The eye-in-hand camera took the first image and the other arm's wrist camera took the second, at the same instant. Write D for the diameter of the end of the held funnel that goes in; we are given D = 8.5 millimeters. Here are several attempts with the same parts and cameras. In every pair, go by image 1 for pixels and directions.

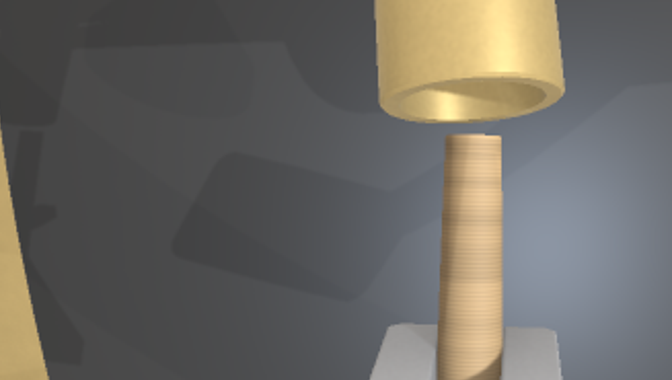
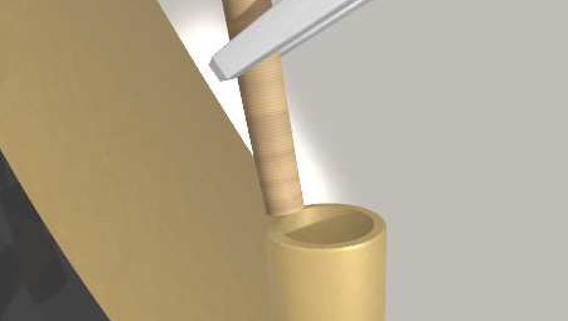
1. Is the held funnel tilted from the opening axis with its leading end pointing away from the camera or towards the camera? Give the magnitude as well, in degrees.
Towards, 10°
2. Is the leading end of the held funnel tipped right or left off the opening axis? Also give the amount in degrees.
Right, 6°
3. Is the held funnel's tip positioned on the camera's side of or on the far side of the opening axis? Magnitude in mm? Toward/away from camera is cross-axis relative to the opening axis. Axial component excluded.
Far side, 7.1 mm

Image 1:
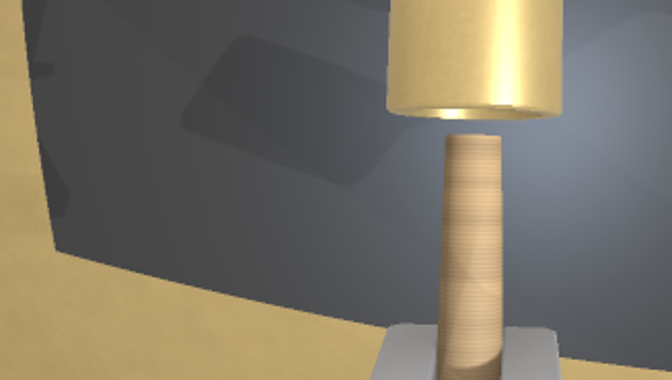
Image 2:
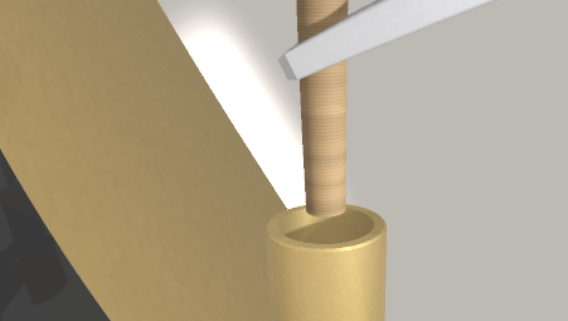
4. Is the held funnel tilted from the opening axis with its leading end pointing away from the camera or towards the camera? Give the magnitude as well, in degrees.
0°
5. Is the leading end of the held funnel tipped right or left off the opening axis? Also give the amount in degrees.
0°
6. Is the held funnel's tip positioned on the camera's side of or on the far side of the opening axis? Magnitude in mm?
0.0 mm

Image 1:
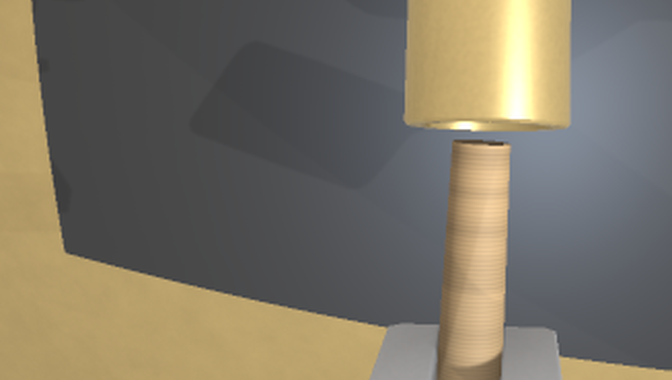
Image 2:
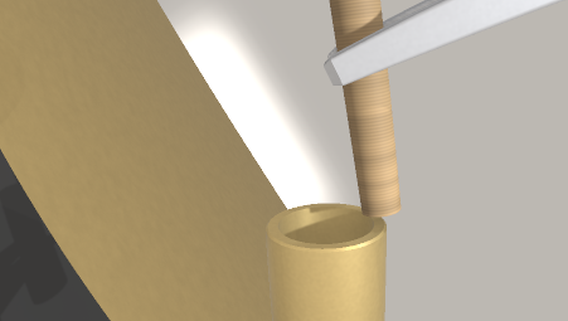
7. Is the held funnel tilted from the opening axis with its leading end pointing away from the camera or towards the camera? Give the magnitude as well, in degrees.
Towards, 7°
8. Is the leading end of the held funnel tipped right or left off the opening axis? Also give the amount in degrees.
Right, 2°
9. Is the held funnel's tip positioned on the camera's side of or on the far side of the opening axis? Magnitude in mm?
Camera's side, 9.6 mm
